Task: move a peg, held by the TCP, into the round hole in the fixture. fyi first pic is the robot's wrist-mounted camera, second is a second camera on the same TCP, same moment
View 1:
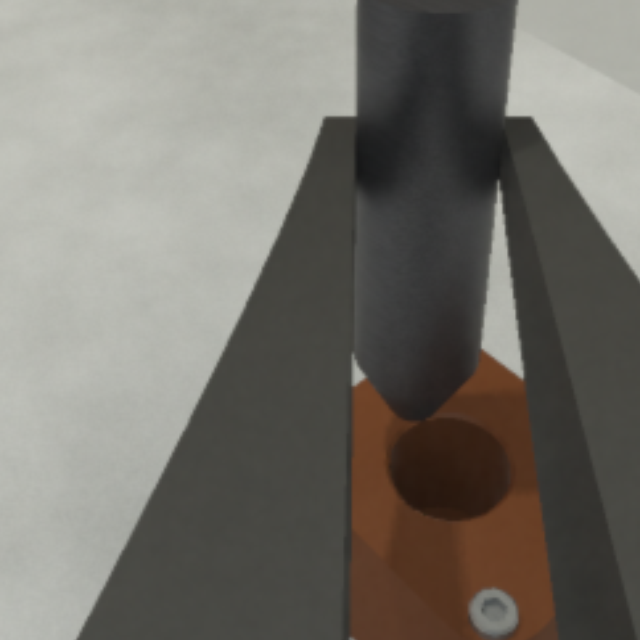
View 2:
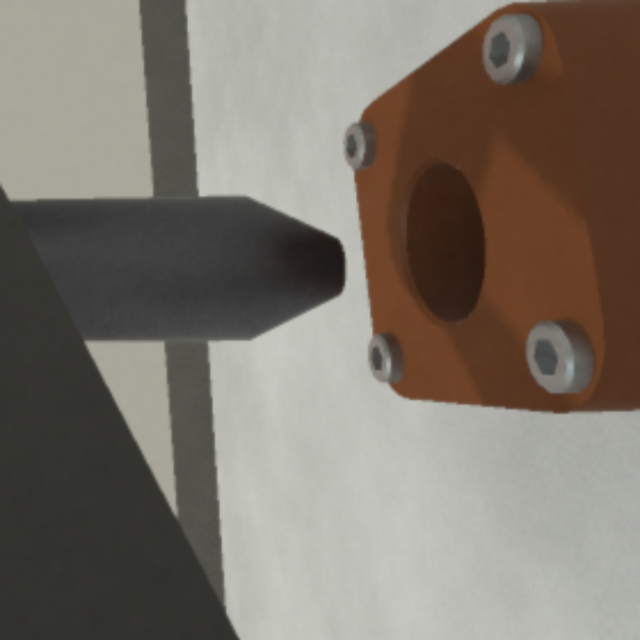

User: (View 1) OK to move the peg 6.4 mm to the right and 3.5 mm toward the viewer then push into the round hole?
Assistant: No. Tilt the peg's rear end 2.8° toward the viewer, pivoting on its tip. Then make that move, and guide it straight in.
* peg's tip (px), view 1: (413, 402)
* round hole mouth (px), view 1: (450, 464)
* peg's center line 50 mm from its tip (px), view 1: (428, 133)
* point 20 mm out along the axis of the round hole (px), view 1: (457, 379)
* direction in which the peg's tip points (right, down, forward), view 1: [-0.01, 0.84, 0.54]
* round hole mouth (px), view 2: (438, 243)
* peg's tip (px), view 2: (335, 266)
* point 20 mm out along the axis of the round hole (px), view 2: (271, 251)
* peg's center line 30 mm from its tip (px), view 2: (104, 269)
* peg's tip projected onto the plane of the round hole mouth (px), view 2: (412, 263)
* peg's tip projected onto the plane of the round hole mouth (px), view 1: (411, 442)
